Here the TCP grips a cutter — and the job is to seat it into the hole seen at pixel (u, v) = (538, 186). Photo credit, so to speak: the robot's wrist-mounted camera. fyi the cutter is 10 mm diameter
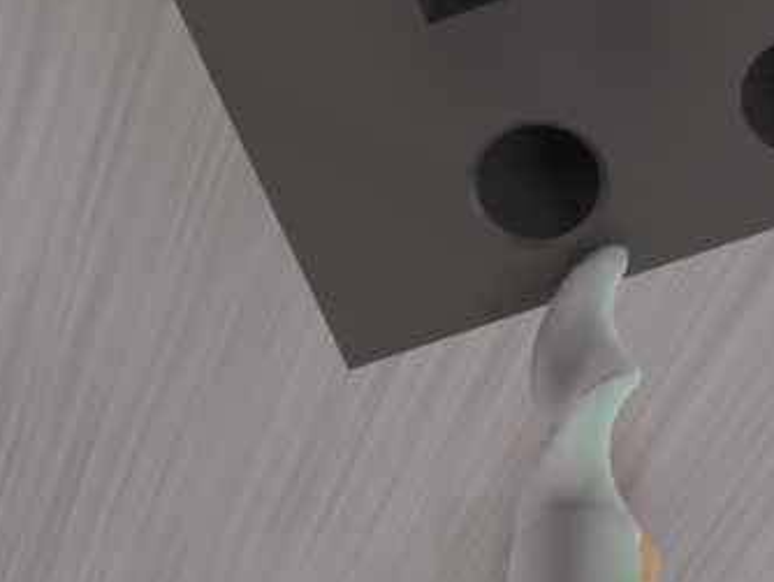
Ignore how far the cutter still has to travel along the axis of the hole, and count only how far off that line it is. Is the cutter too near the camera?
No

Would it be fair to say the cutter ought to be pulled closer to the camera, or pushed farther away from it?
pulled

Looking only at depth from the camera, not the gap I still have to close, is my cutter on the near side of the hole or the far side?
It's on the far side.

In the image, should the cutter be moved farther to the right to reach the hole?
No

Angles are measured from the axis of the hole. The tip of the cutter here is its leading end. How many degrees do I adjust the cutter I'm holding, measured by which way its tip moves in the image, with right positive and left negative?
-3°
